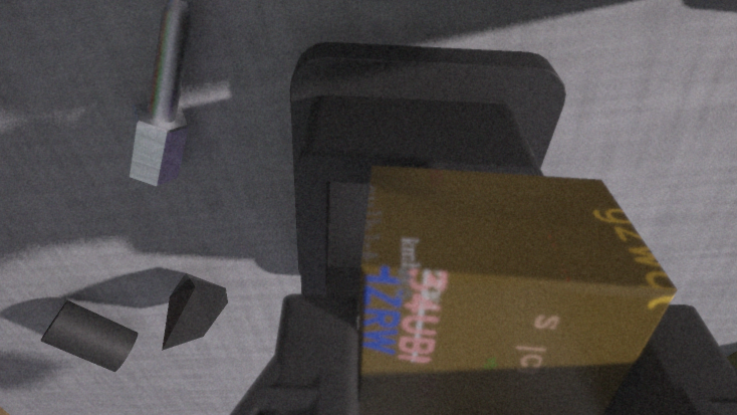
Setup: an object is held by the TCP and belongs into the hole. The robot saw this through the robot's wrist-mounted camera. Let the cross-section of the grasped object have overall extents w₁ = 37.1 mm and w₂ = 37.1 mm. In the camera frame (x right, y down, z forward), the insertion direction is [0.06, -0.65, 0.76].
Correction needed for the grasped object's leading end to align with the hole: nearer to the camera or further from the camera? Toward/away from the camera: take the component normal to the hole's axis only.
further
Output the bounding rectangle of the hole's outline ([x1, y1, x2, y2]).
[325, 181, 509, 308]
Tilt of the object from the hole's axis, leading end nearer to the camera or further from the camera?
further
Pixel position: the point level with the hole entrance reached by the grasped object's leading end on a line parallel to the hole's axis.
(455, 208)
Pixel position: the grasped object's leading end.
(465, 255)
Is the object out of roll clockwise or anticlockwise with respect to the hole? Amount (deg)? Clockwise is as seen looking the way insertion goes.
1 degree anticlockwise
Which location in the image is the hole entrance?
(406, 252)
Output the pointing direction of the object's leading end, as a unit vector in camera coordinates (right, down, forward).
[0.10, -0.57, 0.81]
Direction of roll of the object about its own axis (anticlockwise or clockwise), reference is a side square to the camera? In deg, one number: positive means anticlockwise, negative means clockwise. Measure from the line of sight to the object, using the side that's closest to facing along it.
-17
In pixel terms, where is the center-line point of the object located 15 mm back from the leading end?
(475, 314)
